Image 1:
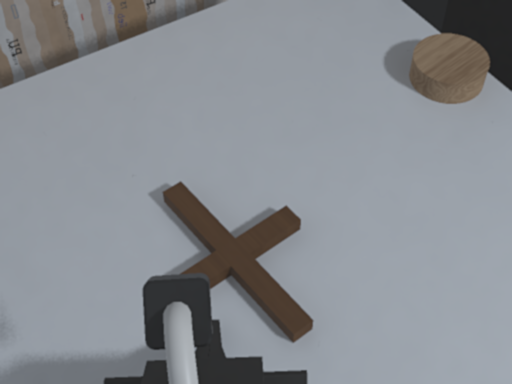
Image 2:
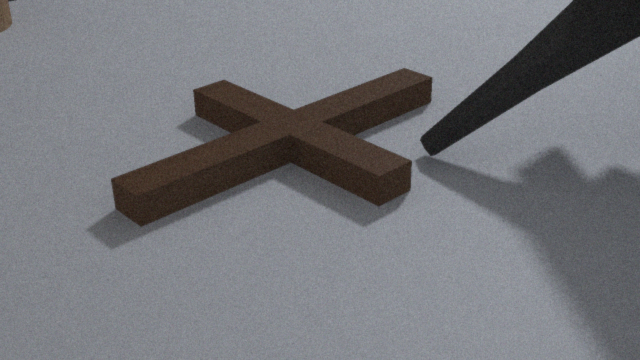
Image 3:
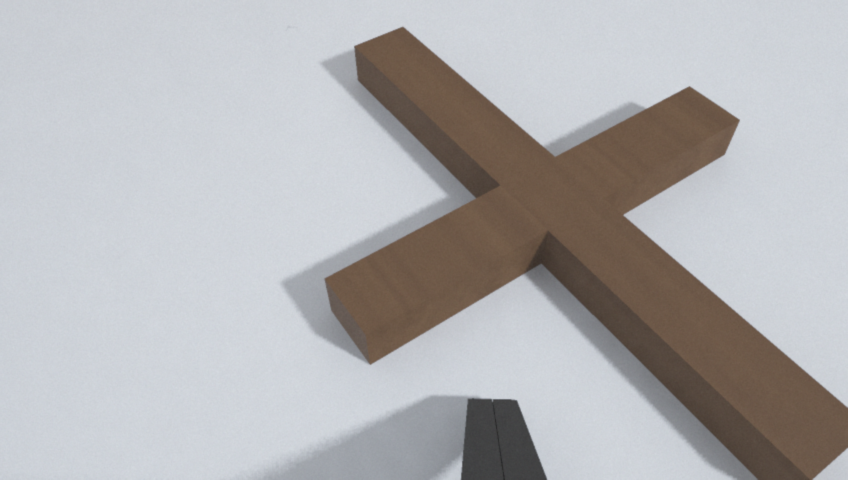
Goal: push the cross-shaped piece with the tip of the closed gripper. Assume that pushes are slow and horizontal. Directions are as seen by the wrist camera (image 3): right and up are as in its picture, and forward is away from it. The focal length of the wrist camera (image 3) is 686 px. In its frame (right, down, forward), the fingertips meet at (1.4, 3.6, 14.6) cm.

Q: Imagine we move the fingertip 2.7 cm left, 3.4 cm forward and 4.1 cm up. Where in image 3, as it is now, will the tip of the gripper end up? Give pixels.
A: (375, 221)

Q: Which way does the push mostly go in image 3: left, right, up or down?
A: up

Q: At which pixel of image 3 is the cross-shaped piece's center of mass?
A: (548, 209)

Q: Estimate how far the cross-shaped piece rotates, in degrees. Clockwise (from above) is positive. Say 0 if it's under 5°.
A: 25
